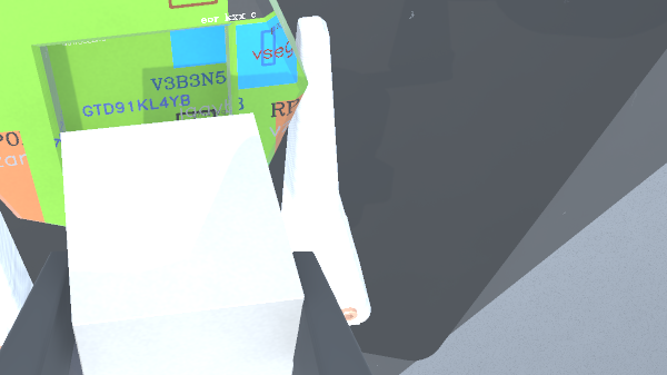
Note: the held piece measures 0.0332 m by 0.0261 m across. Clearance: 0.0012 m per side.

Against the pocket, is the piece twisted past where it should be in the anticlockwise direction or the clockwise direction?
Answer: clockwise
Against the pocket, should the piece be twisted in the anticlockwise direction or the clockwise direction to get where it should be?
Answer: anticlockwise
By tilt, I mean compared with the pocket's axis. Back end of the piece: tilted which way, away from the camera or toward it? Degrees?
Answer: Away from the camera, 5.2°
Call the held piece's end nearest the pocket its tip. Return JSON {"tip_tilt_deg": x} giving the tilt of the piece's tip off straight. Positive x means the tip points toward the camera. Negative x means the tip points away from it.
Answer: {"tip_tilt_deg": 5.2}
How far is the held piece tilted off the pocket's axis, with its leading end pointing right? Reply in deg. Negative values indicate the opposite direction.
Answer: -3.2
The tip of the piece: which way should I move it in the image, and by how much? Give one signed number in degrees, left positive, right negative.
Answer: -3.2°
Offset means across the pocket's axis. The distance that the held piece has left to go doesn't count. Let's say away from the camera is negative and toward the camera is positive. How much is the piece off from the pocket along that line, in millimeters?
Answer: -2 mm
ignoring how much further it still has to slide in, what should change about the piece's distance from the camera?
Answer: make it closer
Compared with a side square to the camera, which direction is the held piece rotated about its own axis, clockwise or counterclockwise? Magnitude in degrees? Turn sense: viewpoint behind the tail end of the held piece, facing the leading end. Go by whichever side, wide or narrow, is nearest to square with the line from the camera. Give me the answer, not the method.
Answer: Clockwise, 4.2°
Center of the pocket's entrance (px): [143, 103]
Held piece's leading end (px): [160, 176]
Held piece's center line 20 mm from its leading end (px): [174, 259]
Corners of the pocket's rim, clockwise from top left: [39, 50], [228, 29], [234, 150], [67, 169]
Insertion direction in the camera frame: [-0.08, -0.73, 0.68]
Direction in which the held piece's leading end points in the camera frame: [-0.14, -0.78, 0.61]
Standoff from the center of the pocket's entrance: 20 mm
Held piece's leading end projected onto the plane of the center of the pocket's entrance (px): [155, 111]
